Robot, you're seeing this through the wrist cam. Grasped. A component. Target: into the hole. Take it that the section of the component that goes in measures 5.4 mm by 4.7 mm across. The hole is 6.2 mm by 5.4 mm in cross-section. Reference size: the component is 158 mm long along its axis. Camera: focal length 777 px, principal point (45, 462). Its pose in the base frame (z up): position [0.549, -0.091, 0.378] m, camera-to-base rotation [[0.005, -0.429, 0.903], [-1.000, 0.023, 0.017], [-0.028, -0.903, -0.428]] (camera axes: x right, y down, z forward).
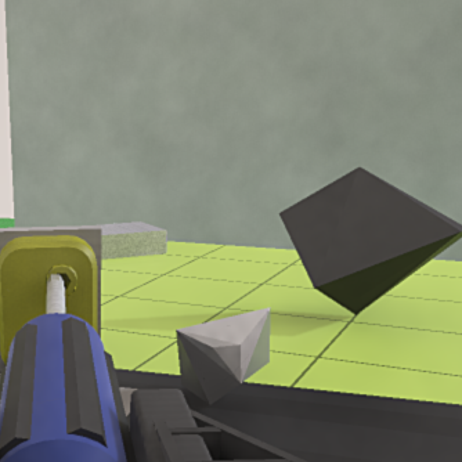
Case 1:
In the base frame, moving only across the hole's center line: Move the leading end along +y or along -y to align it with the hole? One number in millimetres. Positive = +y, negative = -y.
-2.1
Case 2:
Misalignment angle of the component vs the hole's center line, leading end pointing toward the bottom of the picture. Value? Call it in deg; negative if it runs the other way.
0
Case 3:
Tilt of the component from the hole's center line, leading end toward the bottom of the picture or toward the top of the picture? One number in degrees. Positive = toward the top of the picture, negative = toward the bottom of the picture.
0
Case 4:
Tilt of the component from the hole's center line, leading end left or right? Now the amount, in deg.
0°
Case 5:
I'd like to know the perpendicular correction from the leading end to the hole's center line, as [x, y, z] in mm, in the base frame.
[0.0, -2.1, -0.4]
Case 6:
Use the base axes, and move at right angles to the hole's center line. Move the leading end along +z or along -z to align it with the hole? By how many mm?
-z, 0.4 mm
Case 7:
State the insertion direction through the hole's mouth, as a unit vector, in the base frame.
[1.00, 0.00, 0.00]
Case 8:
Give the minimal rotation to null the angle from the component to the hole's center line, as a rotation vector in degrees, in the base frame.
[0, 0, 0]
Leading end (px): (55, 281)
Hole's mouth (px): (61, 281)
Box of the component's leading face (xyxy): [47, 274, 63, 288]
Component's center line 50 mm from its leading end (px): (56, 321)
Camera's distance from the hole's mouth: 26.1 cm
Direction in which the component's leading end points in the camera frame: [0.01, -0.42, 0.91]
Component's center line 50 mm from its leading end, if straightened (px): (56, 322)
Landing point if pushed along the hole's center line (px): (55, 280)
